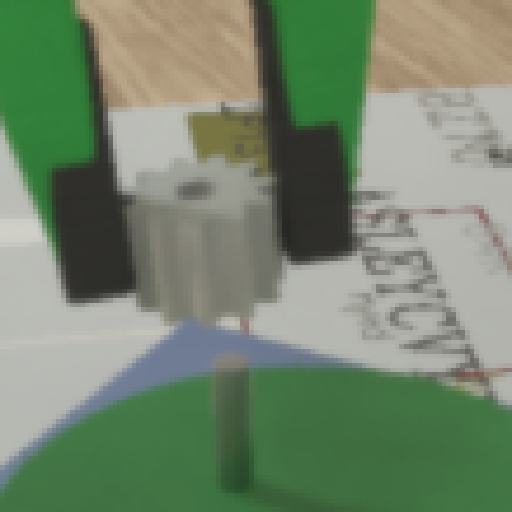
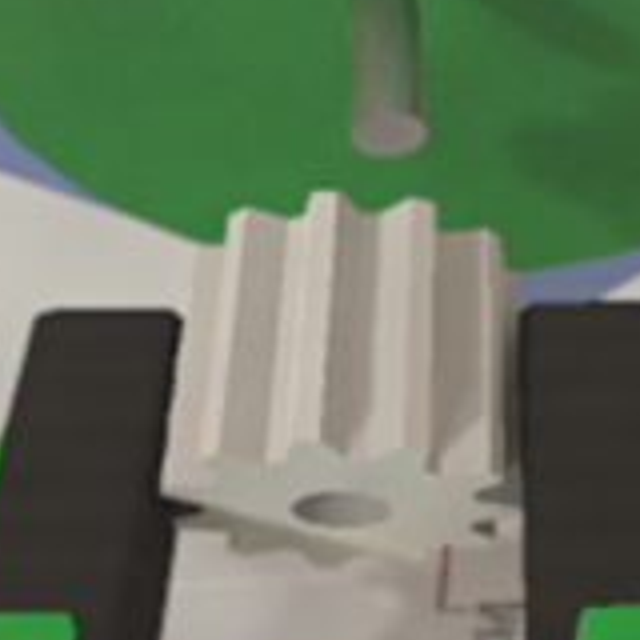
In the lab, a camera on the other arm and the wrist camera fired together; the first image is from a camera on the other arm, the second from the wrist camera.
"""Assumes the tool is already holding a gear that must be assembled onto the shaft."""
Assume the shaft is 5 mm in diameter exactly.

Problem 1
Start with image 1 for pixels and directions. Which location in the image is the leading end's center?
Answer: (209, 288)
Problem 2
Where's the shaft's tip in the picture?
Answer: (231, 361)
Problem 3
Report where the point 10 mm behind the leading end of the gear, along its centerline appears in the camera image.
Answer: (200, 221)
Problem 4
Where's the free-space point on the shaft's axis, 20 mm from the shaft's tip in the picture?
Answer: (225, 226)
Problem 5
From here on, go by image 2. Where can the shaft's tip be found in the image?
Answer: (388, 134)
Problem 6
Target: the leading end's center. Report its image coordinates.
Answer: (355, 276)
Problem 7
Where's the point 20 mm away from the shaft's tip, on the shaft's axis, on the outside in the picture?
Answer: (400, 417)
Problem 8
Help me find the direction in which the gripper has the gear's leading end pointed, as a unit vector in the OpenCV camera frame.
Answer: [0.00, -0.78, 0.63]
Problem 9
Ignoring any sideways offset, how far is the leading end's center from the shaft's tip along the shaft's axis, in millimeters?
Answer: 11.0 mm
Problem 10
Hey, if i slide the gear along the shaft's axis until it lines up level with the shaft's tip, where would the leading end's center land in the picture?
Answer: (352, 130)
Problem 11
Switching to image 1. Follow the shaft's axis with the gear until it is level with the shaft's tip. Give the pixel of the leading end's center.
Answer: (212, 360)
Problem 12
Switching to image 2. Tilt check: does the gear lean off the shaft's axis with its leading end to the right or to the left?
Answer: right
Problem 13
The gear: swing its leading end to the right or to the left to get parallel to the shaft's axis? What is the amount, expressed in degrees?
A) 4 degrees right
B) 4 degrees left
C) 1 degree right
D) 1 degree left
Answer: B
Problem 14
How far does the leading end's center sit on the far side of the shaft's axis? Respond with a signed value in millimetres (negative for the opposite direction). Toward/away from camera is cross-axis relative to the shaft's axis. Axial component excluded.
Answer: -0.6
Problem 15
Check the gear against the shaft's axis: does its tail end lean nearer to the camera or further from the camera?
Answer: further
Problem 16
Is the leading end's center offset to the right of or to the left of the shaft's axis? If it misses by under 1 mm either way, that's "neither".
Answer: left
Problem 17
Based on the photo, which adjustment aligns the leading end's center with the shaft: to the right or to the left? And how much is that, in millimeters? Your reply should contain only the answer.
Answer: right, 2.4 mm
